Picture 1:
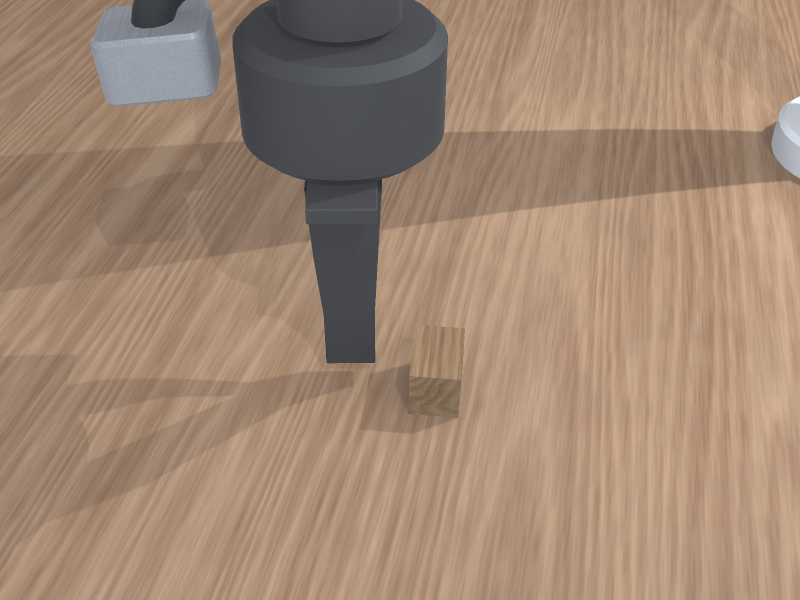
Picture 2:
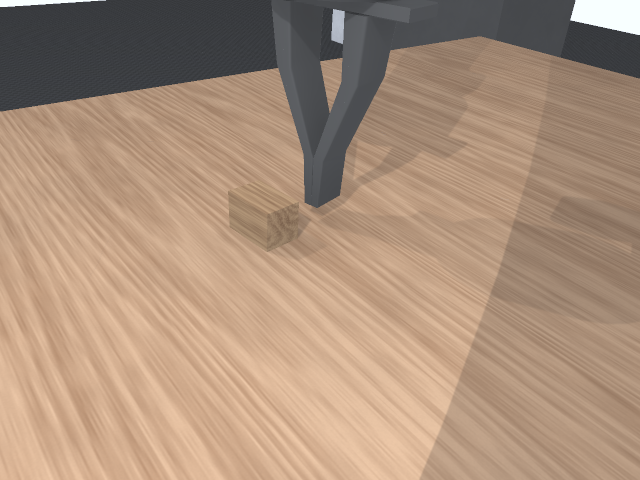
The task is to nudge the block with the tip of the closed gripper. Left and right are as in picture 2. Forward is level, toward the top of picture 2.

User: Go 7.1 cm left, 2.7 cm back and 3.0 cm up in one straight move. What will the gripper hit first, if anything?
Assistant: The block
